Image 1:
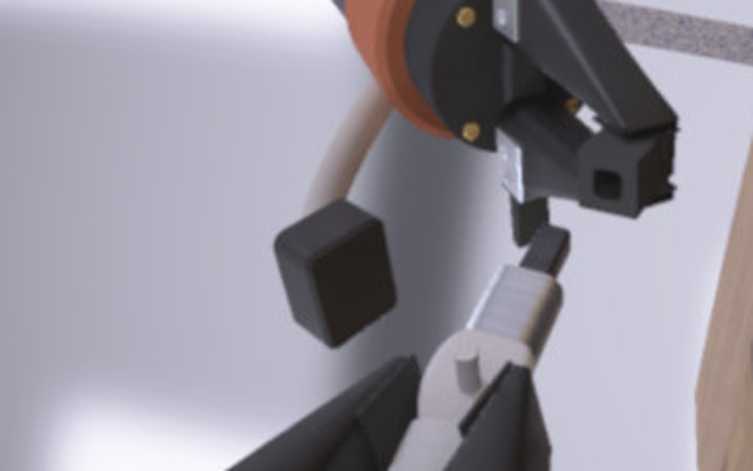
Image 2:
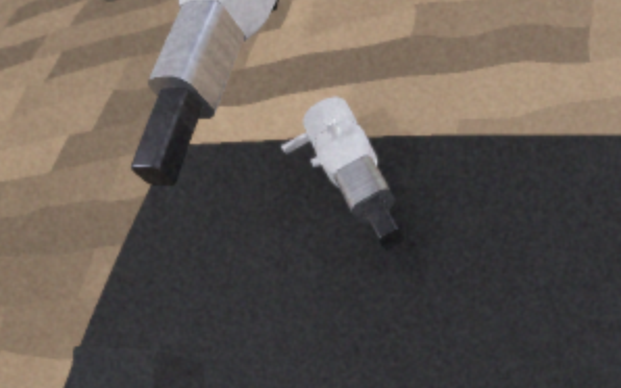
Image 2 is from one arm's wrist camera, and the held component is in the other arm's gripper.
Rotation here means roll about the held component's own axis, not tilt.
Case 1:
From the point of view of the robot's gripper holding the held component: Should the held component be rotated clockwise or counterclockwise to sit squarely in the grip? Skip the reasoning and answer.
Counterclockwise

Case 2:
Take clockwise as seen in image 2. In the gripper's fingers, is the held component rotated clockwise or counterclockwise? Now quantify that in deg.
Counterclockwise, 18°

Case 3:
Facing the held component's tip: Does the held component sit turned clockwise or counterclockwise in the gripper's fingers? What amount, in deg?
Counterclockwise, 18°

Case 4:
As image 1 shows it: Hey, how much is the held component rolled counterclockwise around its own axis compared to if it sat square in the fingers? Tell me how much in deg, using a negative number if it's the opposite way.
-18
